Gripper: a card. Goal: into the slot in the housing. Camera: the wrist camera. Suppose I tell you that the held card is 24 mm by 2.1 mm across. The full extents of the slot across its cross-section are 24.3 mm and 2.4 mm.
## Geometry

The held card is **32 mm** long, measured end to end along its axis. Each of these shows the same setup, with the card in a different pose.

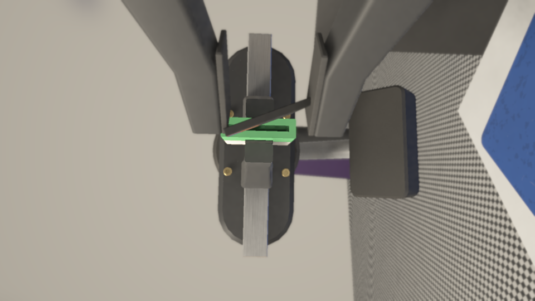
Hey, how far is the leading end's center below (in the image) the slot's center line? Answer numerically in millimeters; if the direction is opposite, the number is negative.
+0.1
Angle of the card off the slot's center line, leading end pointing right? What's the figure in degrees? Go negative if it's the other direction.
-3.3
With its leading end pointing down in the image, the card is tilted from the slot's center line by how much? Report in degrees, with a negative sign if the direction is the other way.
-6.2
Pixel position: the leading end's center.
(259, 122)
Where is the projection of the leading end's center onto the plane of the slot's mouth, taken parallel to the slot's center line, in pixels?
(258, 128)
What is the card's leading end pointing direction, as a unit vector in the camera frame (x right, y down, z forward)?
[-0.10, -0.03, 0.99]

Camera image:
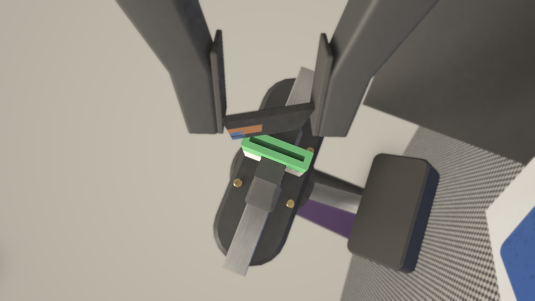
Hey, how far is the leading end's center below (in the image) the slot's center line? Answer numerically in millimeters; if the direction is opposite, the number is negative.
-2.5
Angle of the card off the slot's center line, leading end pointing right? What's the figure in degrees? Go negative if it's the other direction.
-1.5
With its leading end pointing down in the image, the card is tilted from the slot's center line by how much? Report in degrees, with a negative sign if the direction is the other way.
-3.8
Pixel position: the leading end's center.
(265, 131)
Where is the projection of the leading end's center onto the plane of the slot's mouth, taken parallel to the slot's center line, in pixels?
(265, 142)
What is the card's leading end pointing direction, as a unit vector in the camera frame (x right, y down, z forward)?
[-0.03, 0.10, 0.99]

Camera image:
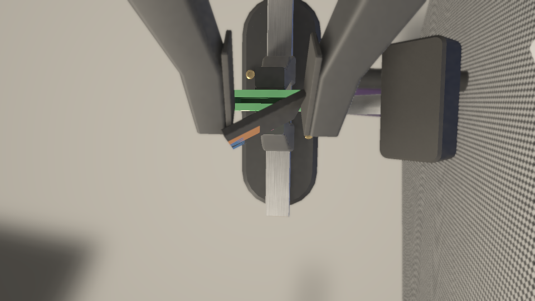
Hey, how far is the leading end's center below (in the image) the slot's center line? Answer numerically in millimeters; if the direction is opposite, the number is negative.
+11.3
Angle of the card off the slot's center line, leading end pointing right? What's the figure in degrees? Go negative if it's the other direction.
-7.9
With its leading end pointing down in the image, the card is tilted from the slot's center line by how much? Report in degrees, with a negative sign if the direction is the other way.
+12.2
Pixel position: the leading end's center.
(262, 131)
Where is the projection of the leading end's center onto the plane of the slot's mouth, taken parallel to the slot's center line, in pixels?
(265, 130)
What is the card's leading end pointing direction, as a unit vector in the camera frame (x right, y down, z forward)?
[-0.03, 0.10, 0.99]

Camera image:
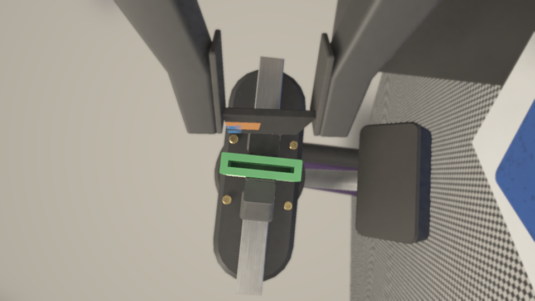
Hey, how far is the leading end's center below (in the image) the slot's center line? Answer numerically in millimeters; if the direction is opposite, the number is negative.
-12.4
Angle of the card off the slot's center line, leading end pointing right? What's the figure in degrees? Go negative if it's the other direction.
-2.6
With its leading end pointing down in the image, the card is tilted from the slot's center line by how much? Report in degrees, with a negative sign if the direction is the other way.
-0.5
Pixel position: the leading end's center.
(262, 131)
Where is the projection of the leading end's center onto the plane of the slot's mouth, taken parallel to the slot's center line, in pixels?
(262, 133)
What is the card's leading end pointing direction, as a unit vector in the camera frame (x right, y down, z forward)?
[-0.08, 0.09, 0.99]

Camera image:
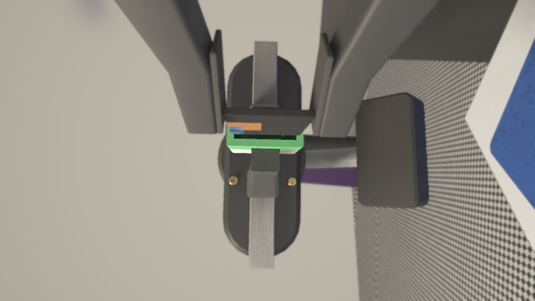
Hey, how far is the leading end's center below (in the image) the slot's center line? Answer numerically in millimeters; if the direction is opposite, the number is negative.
0.0
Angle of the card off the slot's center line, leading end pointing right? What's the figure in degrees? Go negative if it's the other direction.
0.0
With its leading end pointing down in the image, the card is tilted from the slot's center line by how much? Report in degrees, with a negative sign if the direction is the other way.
0.0
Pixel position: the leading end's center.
(265, 131)
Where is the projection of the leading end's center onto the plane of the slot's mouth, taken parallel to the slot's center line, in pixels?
(265, 136)
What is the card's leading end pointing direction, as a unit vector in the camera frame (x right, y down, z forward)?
[-0.03, 0.10, 0.99]
